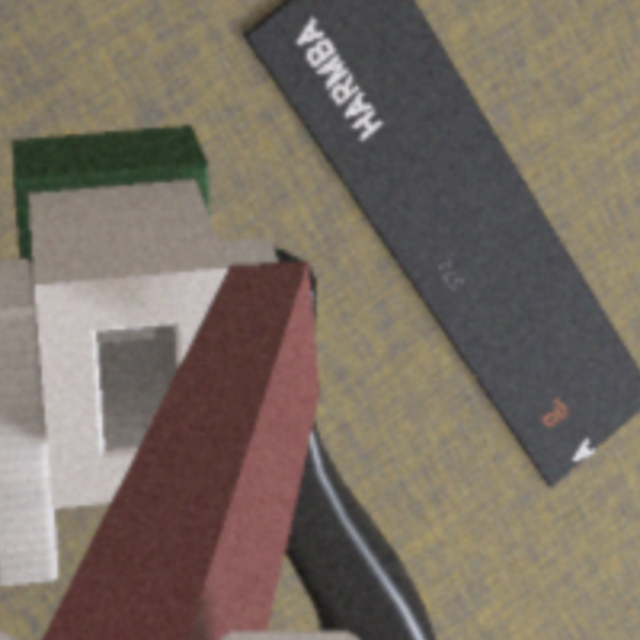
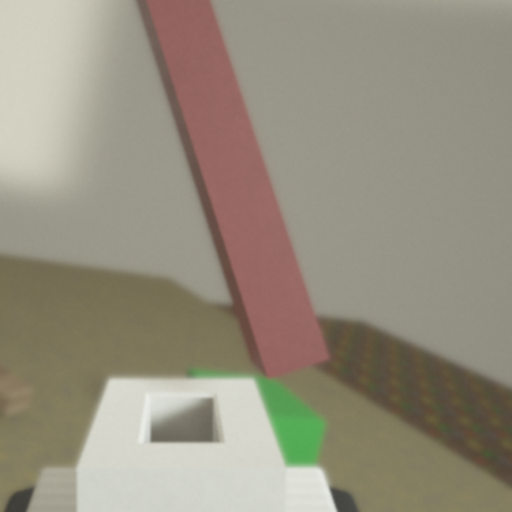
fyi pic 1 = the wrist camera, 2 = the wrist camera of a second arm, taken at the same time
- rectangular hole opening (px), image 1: (139, 390)
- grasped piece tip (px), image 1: (275, 328)
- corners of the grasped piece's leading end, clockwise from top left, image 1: (230, 264), (308, 261), (320, 391), (243, 393)
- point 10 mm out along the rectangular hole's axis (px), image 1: (151, 452)
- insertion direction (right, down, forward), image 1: [-0.09, -0.24, 0.97]
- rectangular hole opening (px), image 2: (181, 415)
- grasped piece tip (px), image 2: (287, 360)
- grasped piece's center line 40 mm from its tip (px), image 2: (177, 23)
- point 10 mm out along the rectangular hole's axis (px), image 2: (181, 313)
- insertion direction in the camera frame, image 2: [0.00, 1.00, 0.03]
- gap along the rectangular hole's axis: 3.4 mm
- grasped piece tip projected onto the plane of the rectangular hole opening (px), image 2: (287, 391)
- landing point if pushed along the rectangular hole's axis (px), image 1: (267, 310)

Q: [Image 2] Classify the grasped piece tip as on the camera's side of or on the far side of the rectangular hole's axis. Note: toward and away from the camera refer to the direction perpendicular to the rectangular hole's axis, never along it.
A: far side

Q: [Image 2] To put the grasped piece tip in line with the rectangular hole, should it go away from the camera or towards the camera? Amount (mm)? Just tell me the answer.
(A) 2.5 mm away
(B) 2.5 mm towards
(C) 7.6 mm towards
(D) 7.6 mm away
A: C

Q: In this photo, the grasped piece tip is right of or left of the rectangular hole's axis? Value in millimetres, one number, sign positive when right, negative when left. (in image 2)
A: +10.9

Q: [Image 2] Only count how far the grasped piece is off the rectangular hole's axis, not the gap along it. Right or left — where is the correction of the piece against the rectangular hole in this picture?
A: Left

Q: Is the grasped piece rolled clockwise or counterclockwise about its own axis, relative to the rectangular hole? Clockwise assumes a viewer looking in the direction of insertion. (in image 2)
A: counterclockwise

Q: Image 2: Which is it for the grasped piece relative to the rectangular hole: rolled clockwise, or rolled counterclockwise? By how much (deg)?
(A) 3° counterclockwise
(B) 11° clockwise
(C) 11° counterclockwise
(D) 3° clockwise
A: A

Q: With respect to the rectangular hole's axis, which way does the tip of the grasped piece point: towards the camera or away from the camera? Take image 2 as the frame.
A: towards

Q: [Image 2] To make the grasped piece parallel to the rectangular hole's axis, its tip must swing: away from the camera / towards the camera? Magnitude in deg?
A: away, 6°

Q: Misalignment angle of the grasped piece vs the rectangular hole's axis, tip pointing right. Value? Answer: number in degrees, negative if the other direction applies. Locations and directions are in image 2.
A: +18

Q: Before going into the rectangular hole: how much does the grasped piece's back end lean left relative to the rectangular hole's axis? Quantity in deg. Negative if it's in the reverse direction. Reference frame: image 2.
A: +18

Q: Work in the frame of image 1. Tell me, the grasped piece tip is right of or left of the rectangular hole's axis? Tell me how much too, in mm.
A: right, 12.7 mm

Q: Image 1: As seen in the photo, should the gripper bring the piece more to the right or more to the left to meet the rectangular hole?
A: It should bring it more to the left.
